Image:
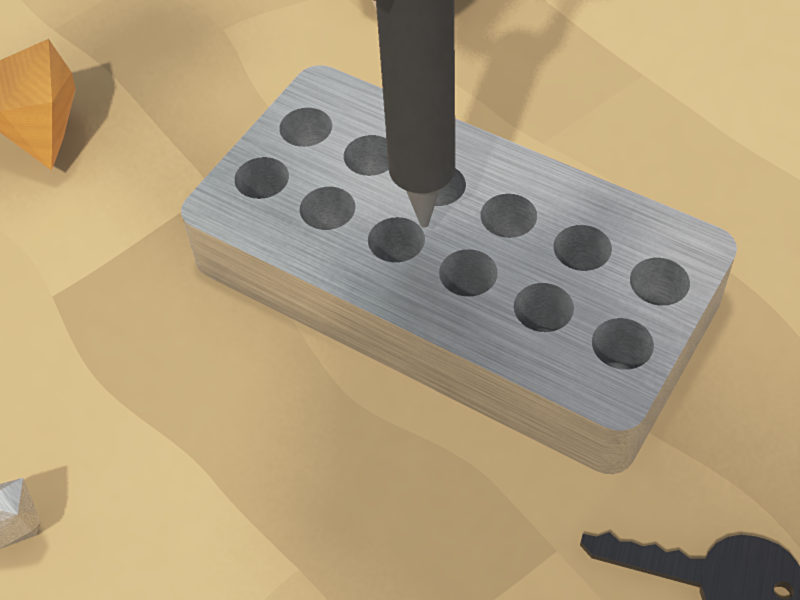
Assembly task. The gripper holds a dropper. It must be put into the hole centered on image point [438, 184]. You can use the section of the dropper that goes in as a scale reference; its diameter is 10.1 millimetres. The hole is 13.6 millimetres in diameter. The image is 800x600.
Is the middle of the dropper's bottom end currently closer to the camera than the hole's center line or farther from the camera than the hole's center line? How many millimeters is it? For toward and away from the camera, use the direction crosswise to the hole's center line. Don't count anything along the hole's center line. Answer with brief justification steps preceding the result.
Tip at (424, 224), hole at (438, 184)
Gap along the axis ≈ 6.8 mm
Pushed straight in, it lands at (425, 242)
Its miss has a component of 57.2 px closer to the camera
Scale that way ≈ 3.24 px/mm
Offset = 57.2 / 3.24 = 17.7 mm
So: closer, 17.7 mm
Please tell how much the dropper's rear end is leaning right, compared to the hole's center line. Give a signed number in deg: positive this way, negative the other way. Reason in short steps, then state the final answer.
Tip at (424, 224)
50 mm back along its center line: (417, 65)
If it were straight, that would be at (418, 65)
The difference has a component of 0.9 px left
At about 5.08 px/mm, that's 0.9 / 5.08 = 0.2 mm
Its rear end leans asin(0.2 / 50) = 0° that way
So: 0
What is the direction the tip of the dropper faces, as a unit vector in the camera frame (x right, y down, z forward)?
[0.04, 0.58, 0.82]
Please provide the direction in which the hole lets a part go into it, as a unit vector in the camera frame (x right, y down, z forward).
[0.04, 0.57, 0.82]
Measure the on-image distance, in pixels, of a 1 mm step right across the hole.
4.1
